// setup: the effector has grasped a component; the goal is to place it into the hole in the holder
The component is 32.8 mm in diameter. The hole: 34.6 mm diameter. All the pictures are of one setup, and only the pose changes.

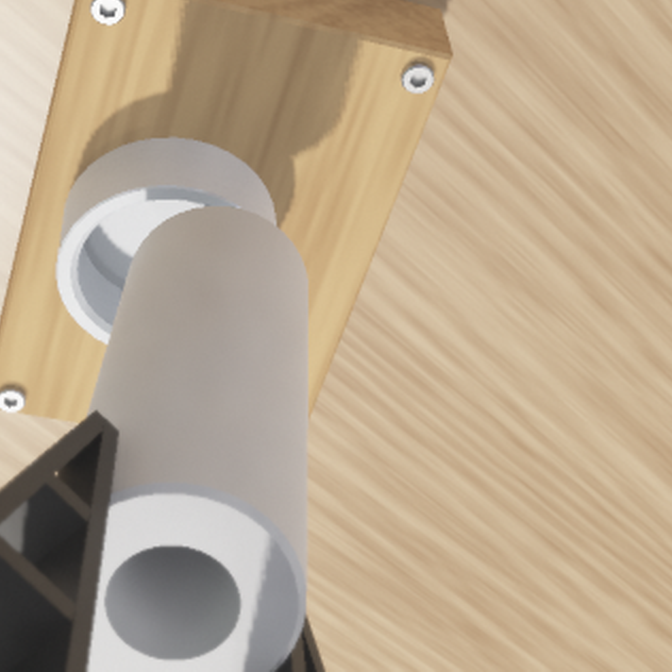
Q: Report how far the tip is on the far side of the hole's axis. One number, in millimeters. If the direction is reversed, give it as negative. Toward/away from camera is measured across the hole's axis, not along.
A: -8
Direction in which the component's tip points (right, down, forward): [-0.01, -0.32, 0.95]

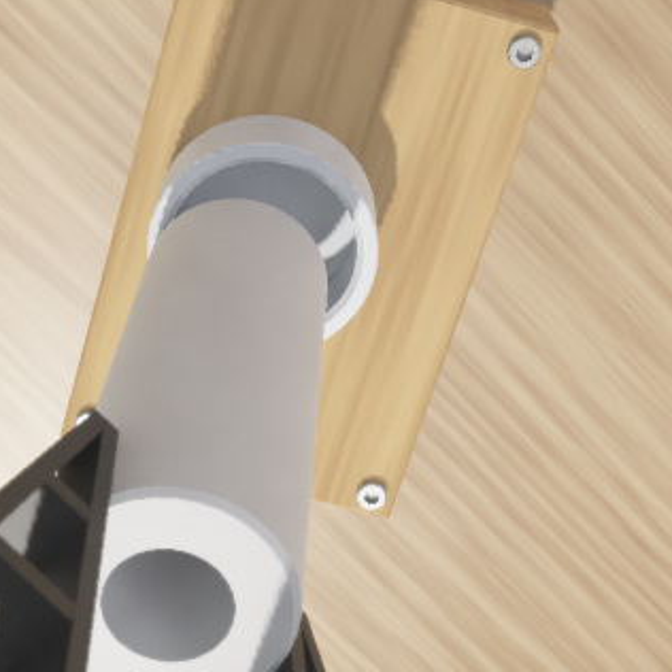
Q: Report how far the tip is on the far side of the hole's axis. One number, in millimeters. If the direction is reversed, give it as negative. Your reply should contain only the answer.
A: 4
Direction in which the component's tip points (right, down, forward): [0.03, -0.34, 0.94]

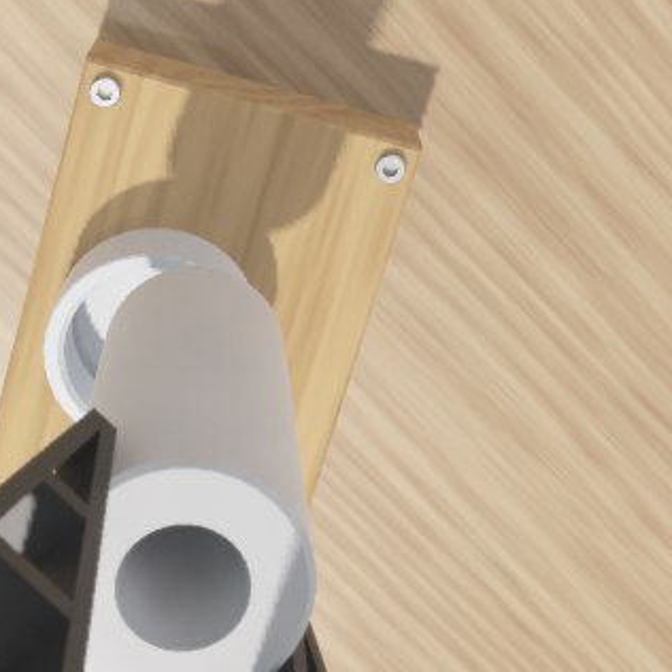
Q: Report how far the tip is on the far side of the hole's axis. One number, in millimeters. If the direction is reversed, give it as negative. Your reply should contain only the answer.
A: -11
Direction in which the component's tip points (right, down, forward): [-0.08, -0.17, 0.98]

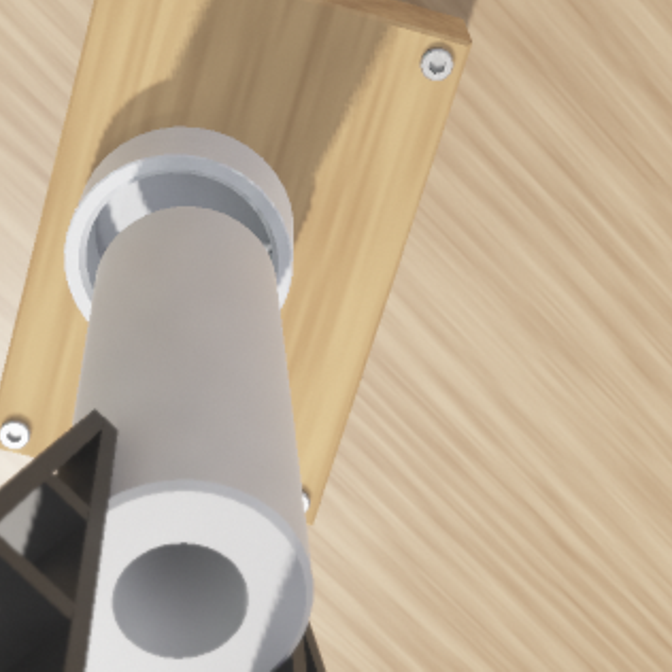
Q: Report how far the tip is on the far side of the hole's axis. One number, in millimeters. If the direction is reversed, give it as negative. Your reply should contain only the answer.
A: 2
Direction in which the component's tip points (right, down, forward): [-0.08, -0.31, 0.95]

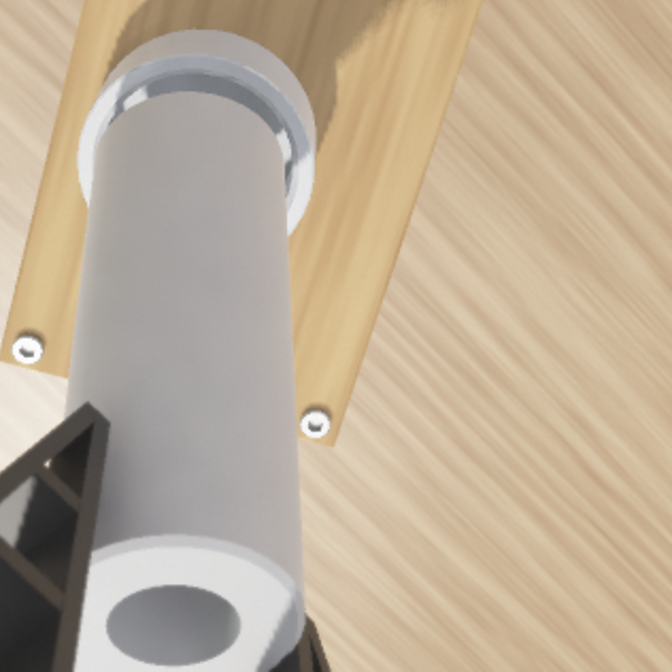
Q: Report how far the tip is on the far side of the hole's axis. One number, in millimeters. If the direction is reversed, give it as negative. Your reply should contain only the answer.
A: -2
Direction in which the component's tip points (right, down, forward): [-0.05, -0.60, 0.80]

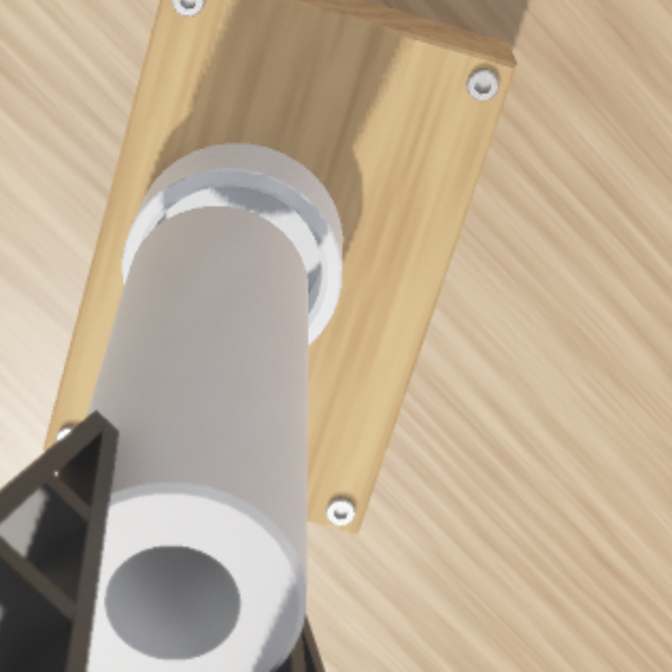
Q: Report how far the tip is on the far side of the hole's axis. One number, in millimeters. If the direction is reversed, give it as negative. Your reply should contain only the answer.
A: -3
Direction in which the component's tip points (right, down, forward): [-0.01, -0.32, 0.95]

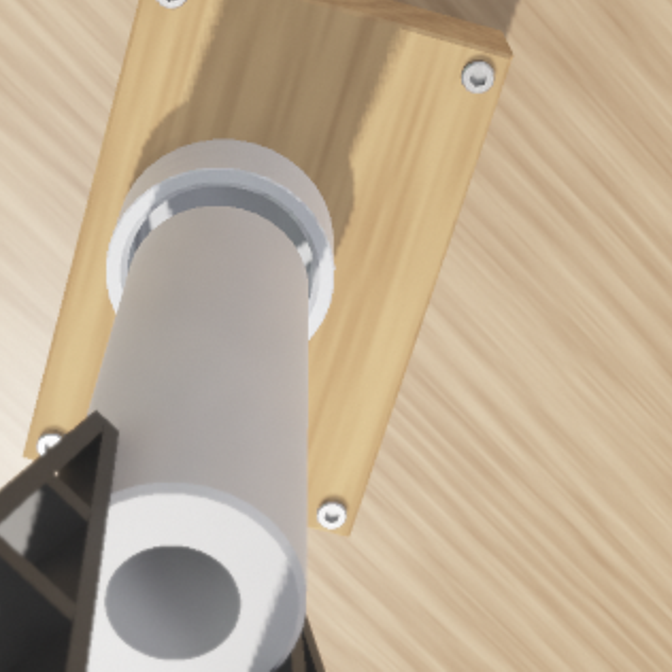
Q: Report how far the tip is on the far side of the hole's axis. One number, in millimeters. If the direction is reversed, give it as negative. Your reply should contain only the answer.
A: 0
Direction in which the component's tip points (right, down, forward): [-0.01, -0.32, 0.95]

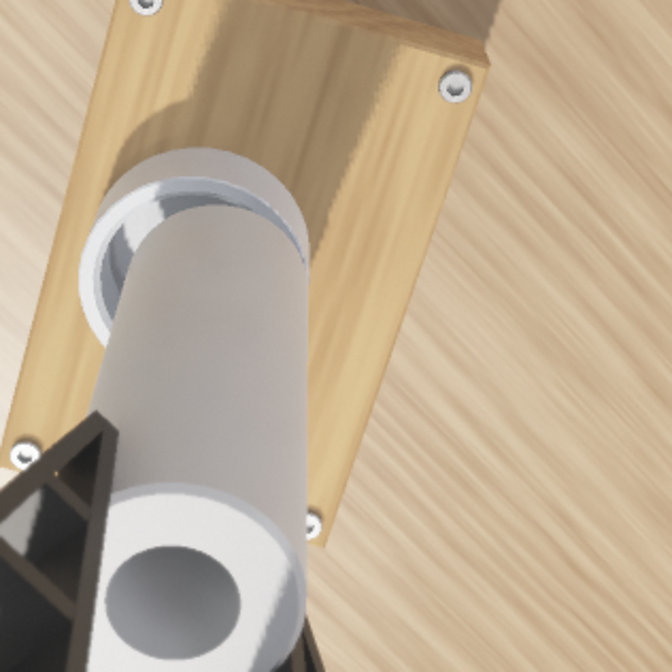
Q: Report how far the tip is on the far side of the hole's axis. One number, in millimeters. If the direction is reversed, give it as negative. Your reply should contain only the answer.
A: -2
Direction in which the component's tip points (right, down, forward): [-0.01, -0.32, 0.95]
